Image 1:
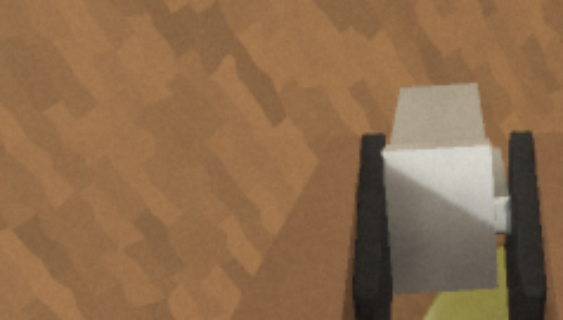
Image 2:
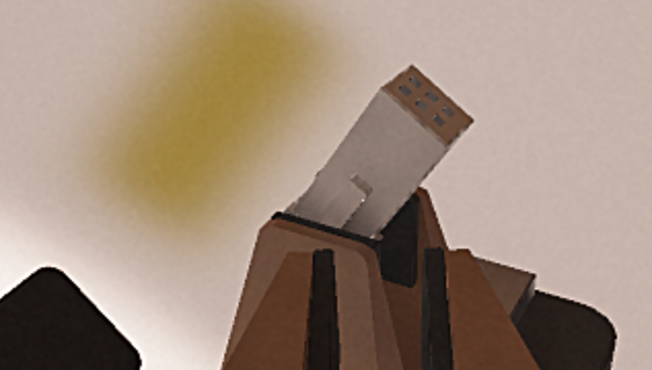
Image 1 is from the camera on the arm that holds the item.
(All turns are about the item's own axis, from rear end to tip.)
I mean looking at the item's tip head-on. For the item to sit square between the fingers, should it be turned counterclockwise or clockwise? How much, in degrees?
3° counterclockwise

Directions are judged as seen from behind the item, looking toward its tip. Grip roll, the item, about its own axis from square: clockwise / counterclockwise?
Counterclockwise
